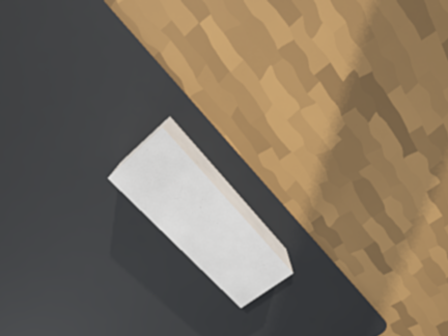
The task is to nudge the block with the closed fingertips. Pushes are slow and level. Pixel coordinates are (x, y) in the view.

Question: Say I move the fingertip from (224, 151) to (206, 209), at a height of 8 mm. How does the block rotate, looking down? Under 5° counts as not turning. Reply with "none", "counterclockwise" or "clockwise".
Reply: counterclockwise
